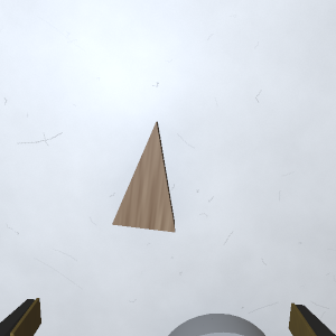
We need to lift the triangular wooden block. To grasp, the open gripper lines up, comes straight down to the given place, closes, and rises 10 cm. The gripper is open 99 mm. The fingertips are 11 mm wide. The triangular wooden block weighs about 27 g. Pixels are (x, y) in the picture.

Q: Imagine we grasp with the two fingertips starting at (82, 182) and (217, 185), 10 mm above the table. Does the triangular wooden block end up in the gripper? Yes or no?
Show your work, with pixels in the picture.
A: Way in: clear.
The fingers overlap it by 18 mm from their tips.
Width at the pads: 30 mm
Once gripped, the pads press on it about 15° from head-on.
Weight: about 27 g
Center of mass: (148, 190), 4 mm horizontally from the middle of where it's gripped
The pads can hold that.
Answer: Yes
